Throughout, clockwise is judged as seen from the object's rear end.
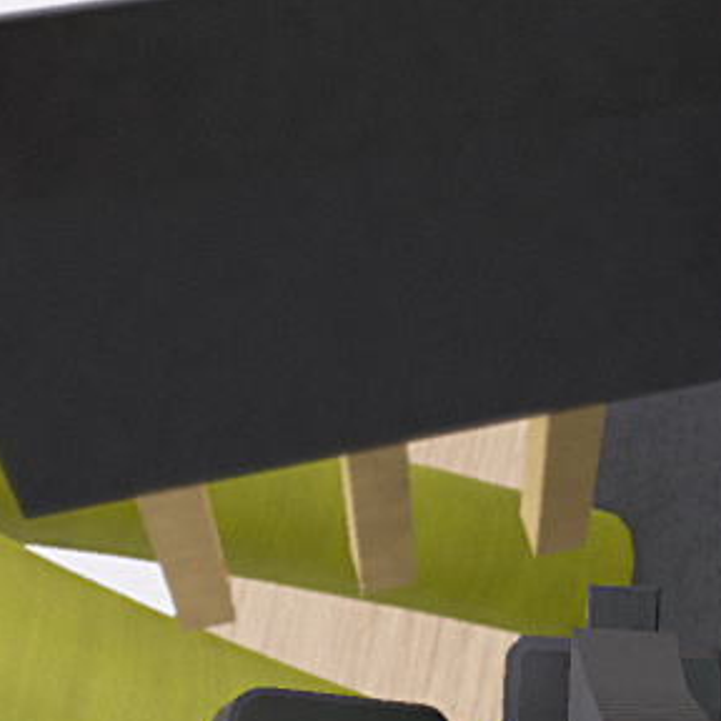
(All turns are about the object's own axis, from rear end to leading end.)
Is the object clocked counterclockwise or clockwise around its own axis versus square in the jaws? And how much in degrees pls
counterclockwise, 13°

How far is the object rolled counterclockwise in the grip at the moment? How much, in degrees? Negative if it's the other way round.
+13
